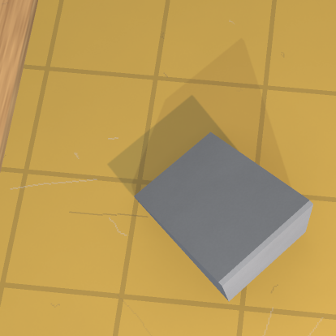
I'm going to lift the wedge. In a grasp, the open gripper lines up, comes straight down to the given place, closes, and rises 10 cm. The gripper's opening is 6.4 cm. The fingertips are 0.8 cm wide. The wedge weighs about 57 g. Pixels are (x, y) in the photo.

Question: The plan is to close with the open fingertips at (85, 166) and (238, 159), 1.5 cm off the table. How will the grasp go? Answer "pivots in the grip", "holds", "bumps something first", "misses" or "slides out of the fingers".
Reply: bumps something first
